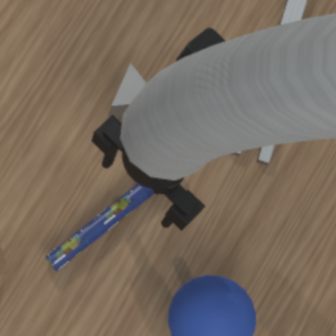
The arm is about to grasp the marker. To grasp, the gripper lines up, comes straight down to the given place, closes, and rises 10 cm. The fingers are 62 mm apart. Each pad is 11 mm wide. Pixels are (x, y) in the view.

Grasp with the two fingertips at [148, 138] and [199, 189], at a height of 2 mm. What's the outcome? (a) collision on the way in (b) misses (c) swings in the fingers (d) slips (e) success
e
